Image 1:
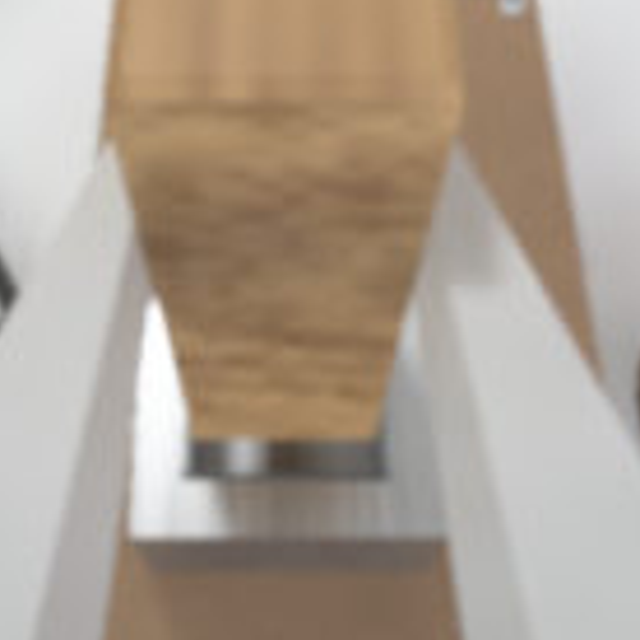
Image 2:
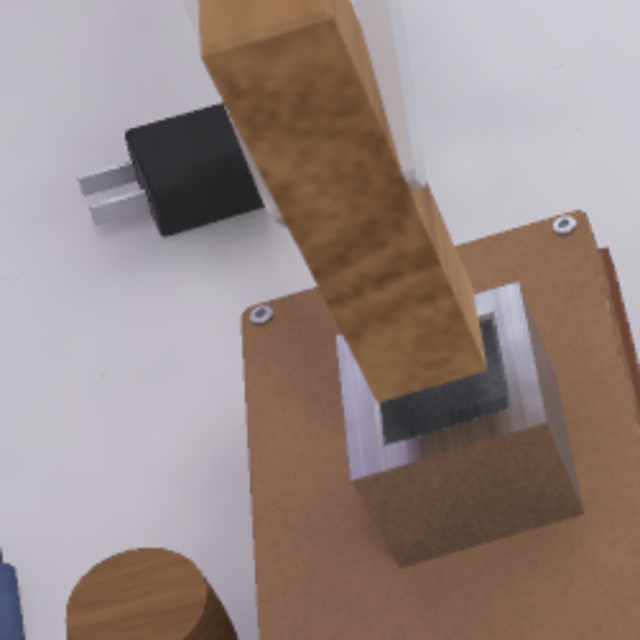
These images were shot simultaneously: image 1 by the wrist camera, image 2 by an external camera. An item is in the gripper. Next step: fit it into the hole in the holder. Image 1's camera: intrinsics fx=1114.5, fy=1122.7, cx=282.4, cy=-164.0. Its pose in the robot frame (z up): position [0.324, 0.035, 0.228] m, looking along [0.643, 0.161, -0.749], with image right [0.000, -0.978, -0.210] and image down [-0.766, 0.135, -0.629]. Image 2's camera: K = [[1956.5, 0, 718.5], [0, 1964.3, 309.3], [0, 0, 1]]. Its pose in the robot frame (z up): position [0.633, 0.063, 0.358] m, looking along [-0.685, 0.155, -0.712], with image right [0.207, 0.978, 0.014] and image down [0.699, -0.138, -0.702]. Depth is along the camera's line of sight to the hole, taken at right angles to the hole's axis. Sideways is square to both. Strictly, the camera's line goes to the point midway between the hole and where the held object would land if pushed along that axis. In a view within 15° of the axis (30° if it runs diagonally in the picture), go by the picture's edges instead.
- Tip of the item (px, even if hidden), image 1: (282, 344)
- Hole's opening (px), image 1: (287, 365)
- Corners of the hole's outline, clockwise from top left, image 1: (198, 269), (376, 269), (387, 472), (188, 472)
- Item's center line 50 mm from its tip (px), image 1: (282, 183)
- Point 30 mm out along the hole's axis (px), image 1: (288, 289)
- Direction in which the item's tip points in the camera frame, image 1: [0.00, 0.64, 0.77]
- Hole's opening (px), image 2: (437, 377)
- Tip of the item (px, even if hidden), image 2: (428, 349)
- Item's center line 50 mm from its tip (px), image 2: (342, 165)
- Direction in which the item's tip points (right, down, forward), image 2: [0.19, 0.66, 0.73]
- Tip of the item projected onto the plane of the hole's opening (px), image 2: (441, 377)
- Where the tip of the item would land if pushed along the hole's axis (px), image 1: (282, 364)
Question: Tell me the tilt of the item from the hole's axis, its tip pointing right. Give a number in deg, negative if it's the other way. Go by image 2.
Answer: 0
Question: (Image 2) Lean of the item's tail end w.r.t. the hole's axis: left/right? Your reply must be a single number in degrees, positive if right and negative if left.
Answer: 0
